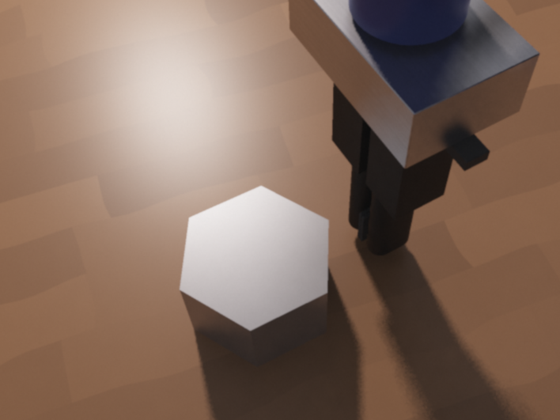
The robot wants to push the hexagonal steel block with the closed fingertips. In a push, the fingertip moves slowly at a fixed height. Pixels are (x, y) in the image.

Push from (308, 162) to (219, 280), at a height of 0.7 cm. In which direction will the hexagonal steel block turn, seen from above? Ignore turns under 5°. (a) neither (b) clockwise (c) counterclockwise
c
